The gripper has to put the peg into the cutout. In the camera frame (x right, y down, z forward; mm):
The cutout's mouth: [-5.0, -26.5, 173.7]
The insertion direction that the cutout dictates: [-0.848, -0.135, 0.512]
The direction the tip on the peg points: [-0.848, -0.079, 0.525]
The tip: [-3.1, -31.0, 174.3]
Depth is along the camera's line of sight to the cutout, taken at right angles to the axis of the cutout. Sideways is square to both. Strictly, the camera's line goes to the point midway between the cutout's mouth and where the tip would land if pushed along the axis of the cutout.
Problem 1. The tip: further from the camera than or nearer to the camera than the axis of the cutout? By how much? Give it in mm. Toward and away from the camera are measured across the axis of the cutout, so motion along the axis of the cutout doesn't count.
Further, 2 mm
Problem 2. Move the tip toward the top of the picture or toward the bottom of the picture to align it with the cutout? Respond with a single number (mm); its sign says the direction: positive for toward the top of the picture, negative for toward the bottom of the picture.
-4
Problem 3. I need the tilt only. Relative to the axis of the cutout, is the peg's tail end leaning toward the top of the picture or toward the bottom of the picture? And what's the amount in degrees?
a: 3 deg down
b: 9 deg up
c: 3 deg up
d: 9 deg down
c
